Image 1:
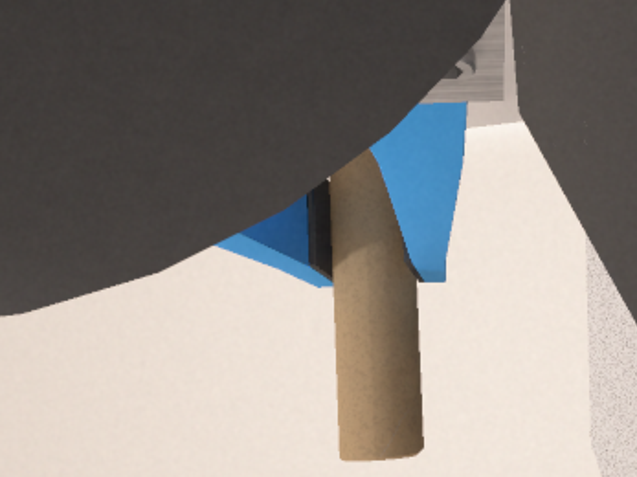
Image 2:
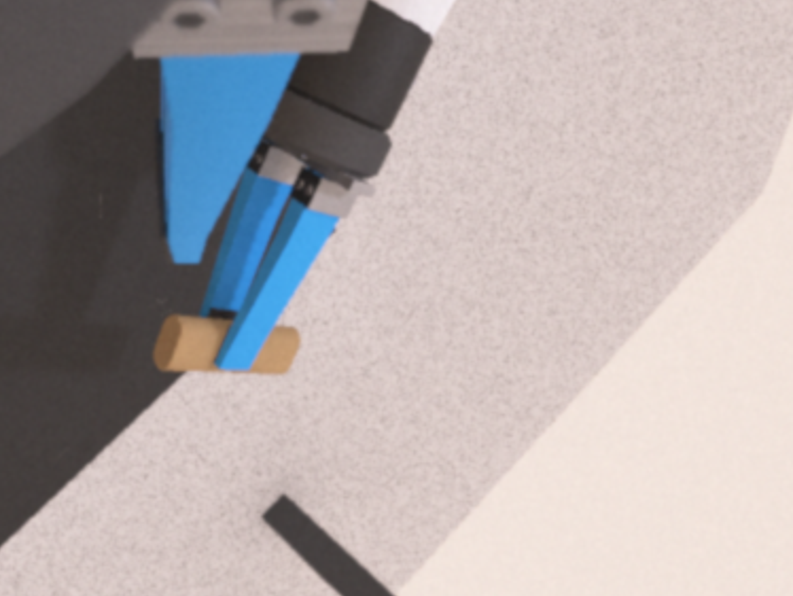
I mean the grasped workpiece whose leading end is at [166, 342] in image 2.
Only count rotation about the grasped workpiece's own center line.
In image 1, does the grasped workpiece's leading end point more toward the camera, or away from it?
away
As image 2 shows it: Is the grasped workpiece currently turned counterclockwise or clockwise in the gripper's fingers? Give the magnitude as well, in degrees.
counterclockwise, 3°
